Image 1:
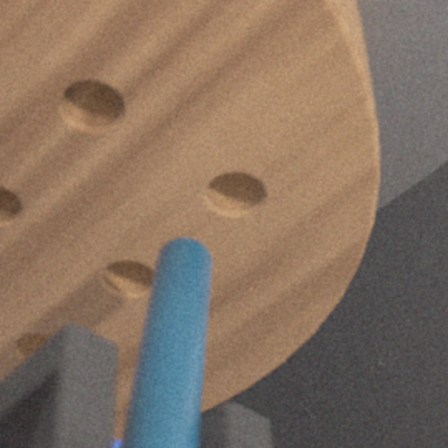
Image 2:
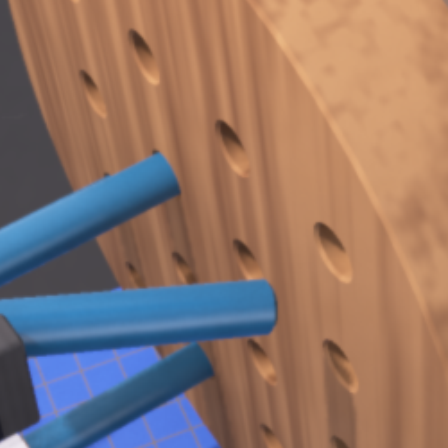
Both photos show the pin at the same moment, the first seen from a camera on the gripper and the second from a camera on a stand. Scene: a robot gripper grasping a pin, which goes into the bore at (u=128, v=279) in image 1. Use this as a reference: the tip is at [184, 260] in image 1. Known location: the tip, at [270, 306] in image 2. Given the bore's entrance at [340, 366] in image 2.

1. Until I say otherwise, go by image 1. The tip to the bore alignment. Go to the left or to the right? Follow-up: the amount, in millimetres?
left, 9.1 mm
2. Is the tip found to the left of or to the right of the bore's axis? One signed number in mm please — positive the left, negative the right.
-9.1
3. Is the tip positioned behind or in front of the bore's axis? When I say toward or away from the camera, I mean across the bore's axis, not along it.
in front
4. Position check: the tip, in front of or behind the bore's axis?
in front
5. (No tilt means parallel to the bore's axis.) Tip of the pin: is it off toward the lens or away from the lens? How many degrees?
Away from the lens, 23°
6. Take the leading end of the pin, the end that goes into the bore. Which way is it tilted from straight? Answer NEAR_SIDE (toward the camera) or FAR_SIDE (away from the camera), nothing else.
FAR_SIDE
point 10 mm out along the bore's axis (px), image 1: [124, 324]
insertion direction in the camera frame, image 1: [0.05, -0.70, 0.71]
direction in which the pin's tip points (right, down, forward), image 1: [0.08, -0.37, 0.92]
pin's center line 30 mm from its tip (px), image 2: [80, 323]
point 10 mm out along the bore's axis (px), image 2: [291, 394]
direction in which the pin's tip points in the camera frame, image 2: [0.91, -0.10, 0.39]
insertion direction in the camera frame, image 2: [0.81, -0.48, 0.34]
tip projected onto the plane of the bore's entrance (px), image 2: [323, 276]
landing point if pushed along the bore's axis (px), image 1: [186, 213]
